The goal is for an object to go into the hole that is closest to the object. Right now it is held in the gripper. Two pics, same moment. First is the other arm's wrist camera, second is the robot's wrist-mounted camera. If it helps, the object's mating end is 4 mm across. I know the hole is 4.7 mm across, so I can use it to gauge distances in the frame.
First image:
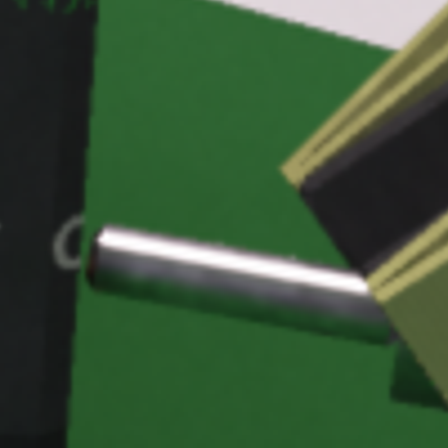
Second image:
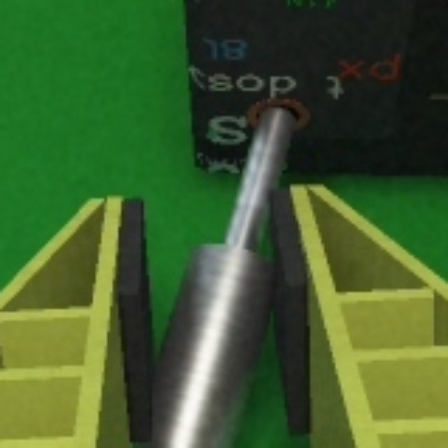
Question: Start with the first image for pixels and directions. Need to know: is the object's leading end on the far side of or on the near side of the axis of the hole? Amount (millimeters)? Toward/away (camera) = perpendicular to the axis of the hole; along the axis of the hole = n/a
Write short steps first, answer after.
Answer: The first image: tip at (90,256), hole at (63,301)
The second image: tip at (279,113), hole at (278,115)
Let g be the gap along the axis, d the offset away from the first image's camera, and s the offset downward in the first image
s ≈ -2.7 mm
In the first image it looks 1.4 mm out along the axis: 1.0 g - 0.09 d = 1.4
In the second image it looks 0.1 mm across the axis (right is positive): 0.94 d - 0.33 s = 0.1
Solving: g = 1.3 mm, d = -0.8 mm
Final answer: 0.8 mm to the near side
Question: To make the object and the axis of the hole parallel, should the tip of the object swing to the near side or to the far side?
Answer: near side
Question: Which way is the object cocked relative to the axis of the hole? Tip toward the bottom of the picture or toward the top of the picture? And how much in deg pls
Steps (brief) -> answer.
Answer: Tip at (90,256)
10 mm back along its center line: (263,288)
If it were straight, that would be at (264,264)
The difference has a component of 24.2 px toward the bottom of the picture
At about 17.51 px/mm, that's 24.2 / 17.51 = 1.4 mm
Its tail end leans asin(1.4 / 10) = 8° that way, so its tip points toward the top of the picture
Final answer: 8° up
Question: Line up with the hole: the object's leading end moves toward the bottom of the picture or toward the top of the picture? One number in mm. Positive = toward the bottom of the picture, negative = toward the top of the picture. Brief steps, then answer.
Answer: Tip at (90,256), hole at (63,301)
Gap along the axis ≈ 1.4 mm
Pushed straight in, it lands at (66,255)
Its miss has a component of 46.3 px toward the top of the picture
Scale that way ≈ 17.4 px/mm
Offset = 46.3 / 17.4 = 2.7 mm
Final answer: 2.7
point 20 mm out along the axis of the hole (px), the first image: (411,317)
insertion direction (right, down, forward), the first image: [-1.00, -0.04, 0.01]
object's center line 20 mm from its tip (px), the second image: (230,282)
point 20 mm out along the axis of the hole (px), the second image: (274,282)
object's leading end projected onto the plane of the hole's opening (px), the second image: (279,102)
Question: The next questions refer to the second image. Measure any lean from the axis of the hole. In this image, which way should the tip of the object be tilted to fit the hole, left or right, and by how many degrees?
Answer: Left, 13 degrees
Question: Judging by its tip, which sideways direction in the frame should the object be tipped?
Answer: Left
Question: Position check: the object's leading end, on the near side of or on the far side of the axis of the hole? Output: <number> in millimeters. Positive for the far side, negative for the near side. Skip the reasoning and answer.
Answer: -2.8
